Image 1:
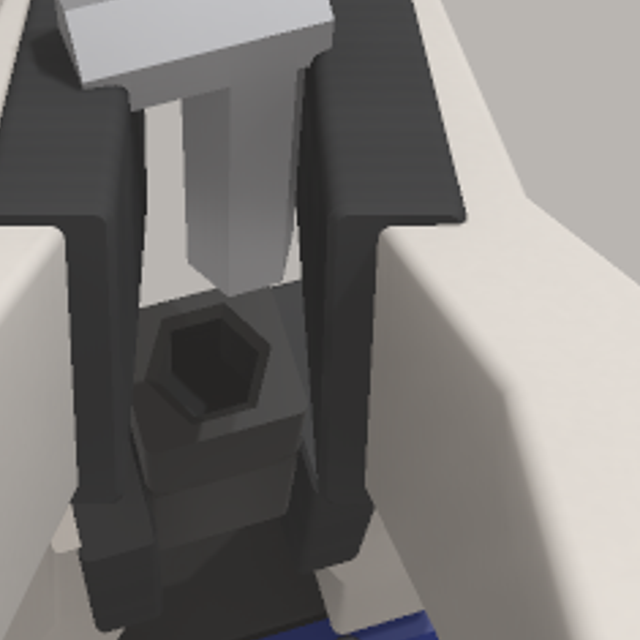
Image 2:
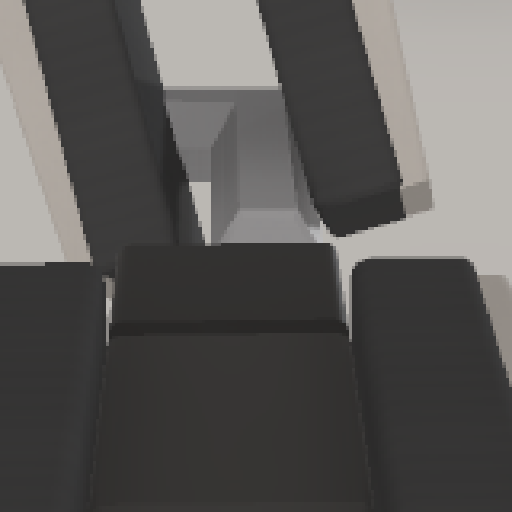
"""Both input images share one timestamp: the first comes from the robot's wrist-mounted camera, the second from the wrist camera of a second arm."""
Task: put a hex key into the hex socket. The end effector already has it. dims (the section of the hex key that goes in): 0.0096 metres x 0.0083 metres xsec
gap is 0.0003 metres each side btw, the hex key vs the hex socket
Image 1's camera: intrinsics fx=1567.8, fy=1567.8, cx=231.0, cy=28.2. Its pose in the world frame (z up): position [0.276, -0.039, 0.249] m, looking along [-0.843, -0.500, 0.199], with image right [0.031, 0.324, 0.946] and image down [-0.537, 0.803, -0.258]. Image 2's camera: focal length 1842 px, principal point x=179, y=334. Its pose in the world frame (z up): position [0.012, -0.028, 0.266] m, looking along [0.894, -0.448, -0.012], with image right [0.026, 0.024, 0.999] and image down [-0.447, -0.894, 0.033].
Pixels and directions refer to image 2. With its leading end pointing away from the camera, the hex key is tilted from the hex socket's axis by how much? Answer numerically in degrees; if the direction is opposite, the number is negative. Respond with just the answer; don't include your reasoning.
-3.5
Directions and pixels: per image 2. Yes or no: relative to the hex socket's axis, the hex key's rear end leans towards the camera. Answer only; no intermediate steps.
no
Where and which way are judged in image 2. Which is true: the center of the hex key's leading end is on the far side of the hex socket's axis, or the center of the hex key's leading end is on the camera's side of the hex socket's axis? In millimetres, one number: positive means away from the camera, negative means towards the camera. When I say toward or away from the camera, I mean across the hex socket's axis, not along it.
+3
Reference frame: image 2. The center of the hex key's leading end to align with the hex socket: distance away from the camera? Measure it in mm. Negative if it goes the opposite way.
-3
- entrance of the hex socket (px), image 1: x=208, y=362
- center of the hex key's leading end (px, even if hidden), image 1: x=240, y=251
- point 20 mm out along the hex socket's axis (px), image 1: x=210, y=278
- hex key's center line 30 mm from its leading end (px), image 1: x=244, y=52
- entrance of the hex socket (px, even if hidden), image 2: x=228, y=332
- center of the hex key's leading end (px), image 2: x=267, y=258
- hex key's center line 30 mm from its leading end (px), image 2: x=259, y=150
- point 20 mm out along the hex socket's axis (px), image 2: x=226, y=225
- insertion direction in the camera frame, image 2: [-0.02, 0.45, -0.89]
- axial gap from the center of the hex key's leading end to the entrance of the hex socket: 18 mm
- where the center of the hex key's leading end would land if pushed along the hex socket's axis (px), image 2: x=274, y=361
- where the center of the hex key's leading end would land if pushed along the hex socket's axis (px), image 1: x=235, y=330
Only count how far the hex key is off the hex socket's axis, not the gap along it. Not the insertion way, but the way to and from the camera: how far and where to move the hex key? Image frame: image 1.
3 mm closer to the camera
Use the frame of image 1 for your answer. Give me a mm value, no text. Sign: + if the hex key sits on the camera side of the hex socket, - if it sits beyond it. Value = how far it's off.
-3
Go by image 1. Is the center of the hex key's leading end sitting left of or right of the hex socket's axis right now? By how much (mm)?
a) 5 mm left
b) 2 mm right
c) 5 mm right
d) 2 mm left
b
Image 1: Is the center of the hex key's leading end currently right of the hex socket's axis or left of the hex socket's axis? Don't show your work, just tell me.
right
